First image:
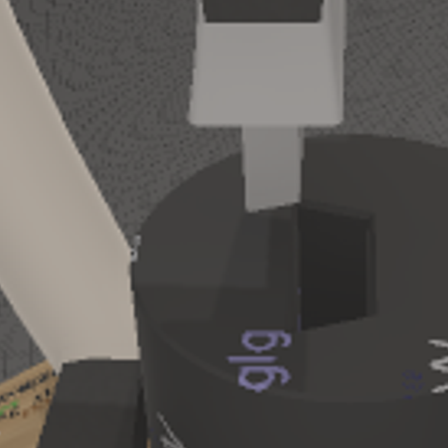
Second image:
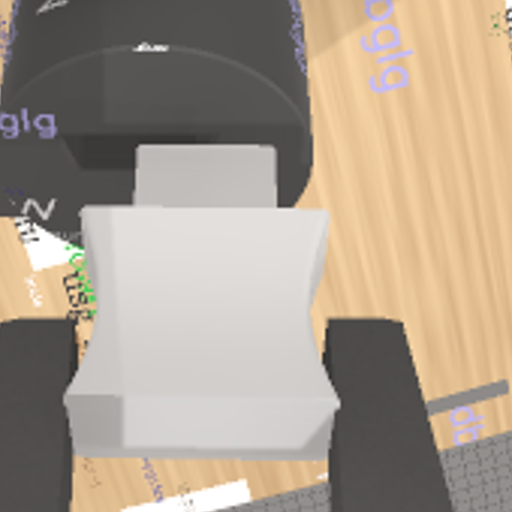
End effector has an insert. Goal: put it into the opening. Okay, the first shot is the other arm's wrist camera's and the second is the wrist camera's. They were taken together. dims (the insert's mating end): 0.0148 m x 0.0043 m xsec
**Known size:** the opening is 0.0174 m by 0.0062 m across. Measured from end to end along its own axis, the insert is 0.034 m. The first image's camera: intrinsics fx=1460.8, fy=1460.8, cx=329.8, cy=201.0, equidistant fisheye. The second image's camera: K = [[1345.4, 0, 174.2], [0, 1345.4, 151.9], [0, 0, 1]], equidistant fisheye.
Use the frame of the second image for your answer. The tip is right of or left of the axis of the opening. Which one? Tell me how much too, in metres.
Right, 0.0077 m
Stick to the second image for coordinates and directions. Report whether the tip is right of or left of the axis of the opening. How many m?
Right, 0.0077 m
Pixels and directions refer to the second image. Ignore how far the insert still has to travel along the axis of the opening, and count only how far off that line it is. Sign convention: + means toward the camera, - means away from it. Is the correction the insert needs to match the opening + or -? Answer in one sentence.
The correction is -.
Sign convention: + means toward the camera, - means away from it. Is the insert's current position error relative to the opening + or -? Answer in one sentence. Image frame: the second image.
The error is +.
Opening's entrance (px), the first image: (332, 261)
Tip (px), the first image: (276, 163)
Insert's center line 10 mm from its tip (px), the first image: (273, 62)
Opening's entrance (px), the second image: (137, 155)
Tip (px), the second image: (206, 157)
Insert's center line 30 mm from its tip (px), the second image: (202, 391)
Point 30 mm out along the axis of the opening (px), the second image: (128, 378)
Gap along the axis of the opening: 0.0046 m
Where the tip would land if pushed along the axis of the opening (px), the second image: (206, 126)
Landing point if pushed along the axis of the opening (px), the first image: (278, 207)
